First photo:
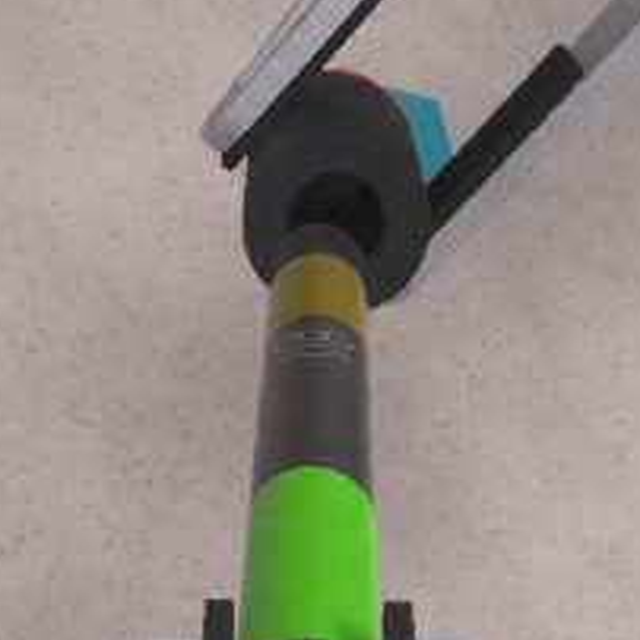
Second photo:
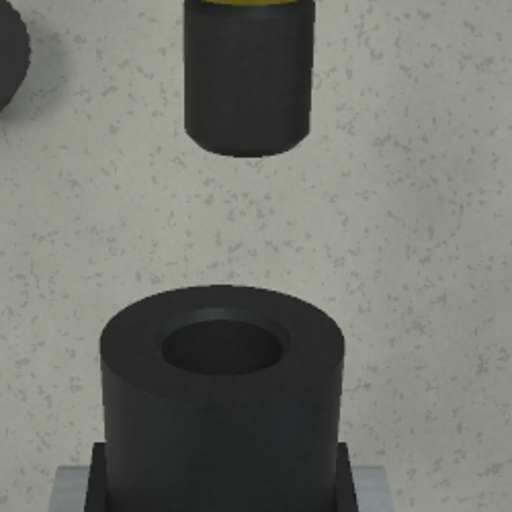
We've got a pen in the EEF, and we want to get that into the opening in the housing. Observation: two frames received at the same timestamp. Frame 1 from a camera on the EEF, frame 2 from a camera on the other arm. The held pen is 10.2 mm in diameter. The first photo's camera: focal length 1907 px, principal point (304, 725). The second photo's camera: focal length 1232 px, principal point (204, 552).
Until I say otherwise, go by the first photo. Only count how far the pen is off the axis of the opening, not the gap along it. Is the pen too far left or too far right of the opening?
left

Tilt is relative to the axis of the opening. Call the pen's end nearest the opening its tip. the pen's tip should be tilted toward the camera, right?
no

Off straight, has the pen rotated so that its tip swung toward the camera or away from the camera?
Toward the camera

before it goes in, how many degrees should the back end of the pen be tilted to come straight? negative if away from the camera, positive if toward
+2°
